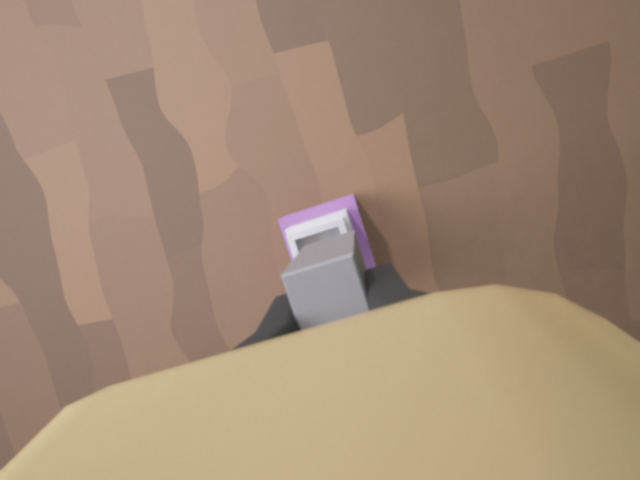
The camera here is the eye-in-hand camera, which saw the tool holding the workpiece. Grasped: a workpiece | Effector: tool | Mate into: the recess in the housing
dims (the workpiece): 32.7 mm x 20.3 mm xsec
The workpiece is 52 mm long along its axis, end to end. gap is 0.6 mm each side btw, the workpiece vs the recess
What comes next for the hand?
Shift the workpiece 7.8 mm left and 2.7 mm down in the image. Then guide it straight in.
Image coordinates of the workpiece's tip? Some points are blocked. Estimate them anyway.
(342, 277)
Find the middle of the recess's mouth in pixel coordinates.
(327, 267)
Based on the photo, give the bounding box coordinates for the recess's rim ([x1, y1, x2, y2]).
[294, 226, 360, 308]
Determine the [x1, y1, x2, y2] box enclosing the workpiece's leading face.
[306, 232, 377, 321]
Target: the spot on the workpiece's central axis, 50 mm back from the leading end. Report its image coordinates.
(335, 319)
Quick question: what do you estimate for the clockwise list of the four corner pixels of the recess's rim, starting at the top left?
(294, 240), (338, 226), (360, 295), (316, 308)
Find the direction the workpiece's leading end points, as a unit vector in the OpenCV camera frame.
[0.08, -0.14, 0.99]
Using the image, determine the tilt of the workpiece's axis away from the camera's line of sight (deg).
13.1 deg
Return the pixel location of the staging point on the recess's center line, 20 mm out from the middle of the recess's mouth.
(324, 277)
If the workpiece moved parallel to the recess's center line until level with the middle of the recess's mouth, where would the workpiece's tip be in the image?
(344, 262)
